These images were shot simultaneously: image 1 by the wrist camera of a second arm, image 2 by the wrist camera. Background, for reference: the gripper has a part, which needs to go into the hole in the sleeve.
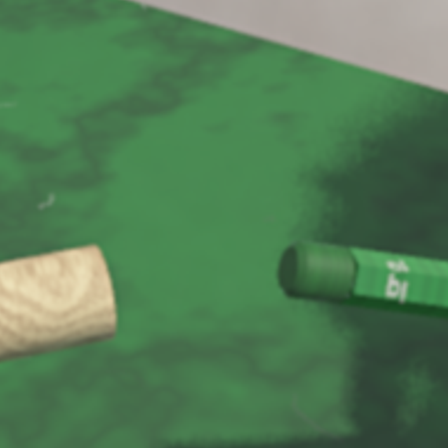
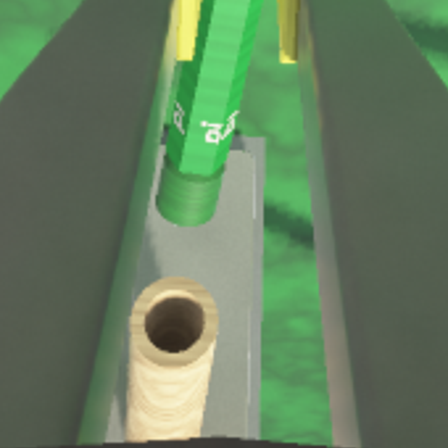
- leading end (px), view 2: (184, 208)
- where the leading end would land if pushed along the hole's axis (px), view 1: (103, 305)
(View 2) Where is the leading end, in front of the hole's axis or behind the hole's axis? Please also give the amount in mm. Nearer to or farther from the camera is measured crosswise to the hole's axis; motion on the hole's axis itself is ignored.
3 mm behind
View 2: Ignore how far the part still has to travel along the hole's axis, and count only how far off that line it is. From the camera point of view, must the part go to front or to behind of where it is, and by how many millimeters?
To front, 3 mm
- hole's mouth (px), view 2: (174, 320)
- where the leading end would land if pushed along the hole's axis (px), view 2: (174, 303)
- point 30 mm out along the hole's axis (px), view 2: (184, 226)
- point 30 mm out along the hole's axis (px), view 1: (290, 255)
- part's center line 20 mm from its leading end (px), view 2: (208, 96)
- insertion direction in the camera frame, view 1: [-0.97, 0.20, -0.12]
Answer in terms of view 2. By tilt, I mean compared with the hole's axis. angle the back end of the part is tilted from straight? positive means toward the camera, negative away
-19°
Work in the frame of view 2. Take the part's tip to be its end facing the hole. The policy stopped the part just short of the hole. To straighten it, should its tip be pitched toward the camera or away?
Its tip should be pitched away from the camera.
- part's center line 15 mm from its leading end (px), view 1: (372, 280)
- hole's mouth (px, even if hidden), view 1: (103, 292)
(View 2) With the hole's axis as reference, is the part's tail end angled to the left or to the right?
right
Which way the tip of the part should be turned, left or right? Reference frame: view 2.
It should be turned to the right.
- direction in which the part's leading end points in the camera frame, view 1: [-0.96, -0.11, -0.25]
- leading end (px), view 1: (287, 268)
